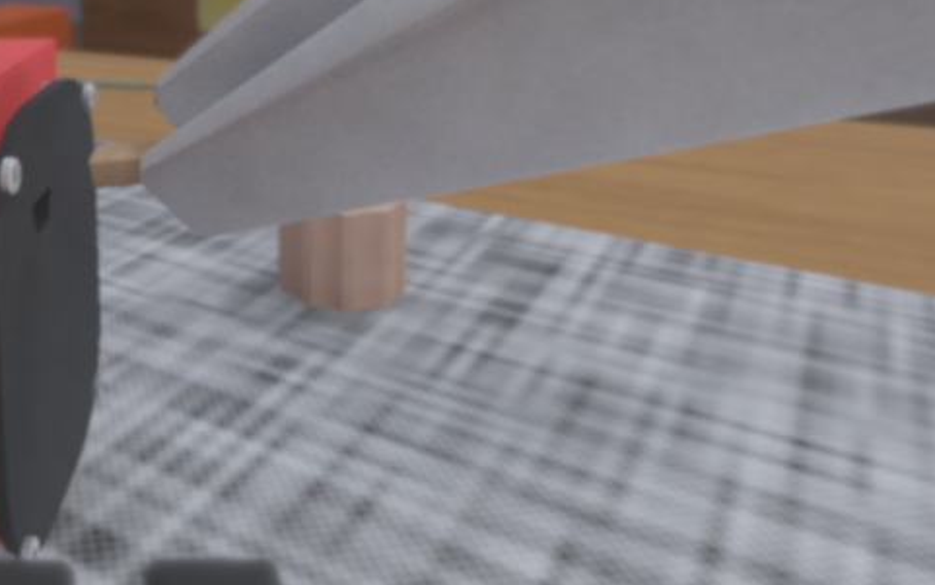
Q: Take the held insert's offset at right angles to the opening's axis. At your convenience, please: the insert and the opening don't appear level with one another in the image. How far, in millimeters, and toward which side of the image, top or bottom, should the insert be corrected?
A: Toward the bottom, 6.2 mm
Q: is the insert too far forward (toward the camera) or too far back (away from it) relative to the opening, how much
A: too far forward, 1.7 mm
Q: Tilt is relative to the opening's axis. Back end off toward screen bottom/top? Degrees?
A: Toward screen top, 6.9°
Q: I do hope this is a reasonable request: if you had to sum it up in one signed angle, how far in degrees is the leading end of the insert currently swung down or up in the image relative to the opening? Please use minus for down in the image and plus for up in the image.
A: -6.9°
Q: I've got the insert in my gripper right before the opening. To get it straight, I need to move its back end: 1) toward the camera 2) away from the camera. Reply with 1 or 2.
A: 1
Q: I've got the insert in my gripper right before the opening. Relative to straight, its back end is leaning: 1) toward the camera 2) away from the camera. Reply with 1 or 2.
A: 2
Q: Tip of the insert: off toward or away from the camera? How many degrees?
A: Toward, 4.0°
